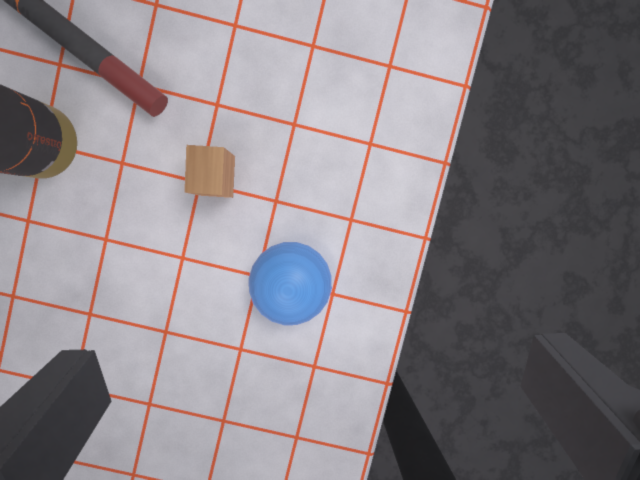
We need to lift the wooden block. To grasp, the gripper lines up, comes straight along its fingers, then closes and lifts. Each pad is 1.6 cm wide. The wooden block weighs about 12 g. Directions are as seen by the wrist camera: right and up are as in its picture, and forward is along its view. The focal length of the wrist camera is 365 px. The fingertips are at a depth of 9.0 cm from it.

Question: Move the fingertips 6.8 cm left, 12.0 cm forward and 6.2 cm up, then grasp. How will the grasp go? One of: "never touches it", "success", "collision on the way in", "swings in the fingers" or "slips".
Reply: never touches it

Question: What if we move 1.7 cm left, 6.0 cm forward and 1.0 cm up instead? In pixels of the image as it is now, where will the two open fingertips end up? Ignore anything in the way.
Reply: (149, 295) and (401, 288)

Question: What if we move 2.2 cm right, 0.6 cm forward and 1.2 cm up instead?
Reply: (201, 320) and (593, 307)
